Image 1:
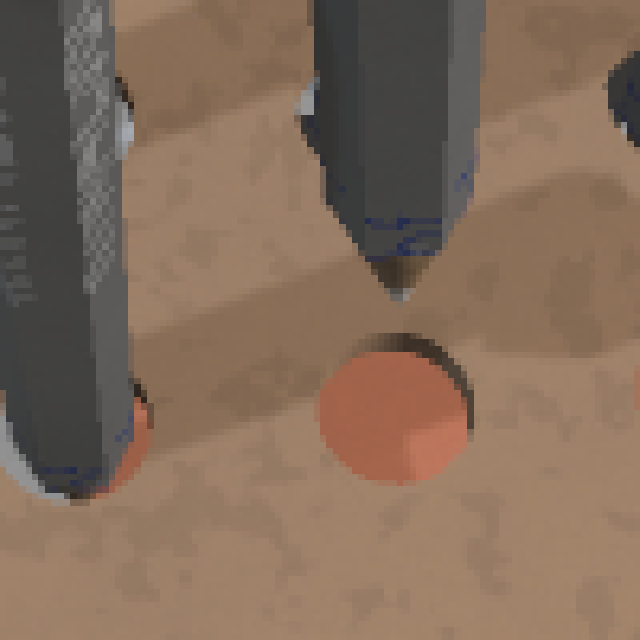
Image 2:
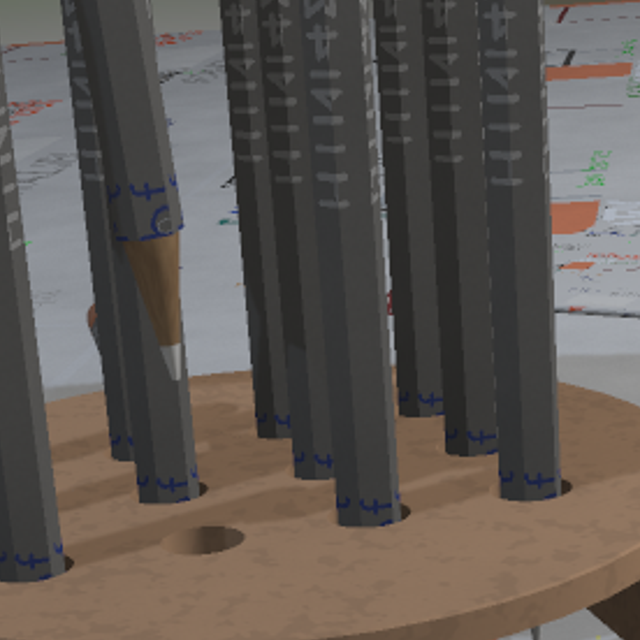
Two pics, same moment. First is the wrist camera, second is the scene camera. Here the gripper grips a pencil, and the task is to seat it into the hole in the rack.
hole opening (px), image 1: (395, 408)
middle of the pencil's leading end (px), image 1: (399, 296)
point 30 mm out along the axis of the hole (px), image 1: (424, 297)
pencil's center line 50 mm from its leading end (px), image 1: (399, 25)
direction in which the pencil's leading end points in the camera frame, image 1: [0.00, 0.28, 0.96]
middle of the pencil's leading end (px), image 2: (175, 379)
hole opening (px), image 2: (202, 540)
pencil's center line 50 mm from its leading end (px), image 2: (115, 32)
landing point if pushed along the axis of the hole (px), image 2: (191, 538)
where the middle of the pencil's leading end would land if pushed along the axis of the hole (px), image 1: (378, 387)

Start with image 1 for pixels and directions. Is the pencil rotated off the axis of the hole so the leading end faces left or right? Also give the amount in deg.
right, 4°

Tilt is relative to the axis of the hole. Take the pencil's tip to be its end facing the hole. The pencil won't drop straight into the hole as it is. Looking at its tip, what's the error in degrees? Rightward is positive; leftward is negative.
+4°

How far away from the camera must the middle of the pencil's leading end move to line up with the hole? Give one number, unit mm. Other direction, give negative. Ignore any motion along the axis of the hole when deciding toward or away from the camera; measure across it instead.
-1

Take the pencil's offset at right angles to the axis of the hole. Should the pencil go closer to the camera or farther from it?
Closer

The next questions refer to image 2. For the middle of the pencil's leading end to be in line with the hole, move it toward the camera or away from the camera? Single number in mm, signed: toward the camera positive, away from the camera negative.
2
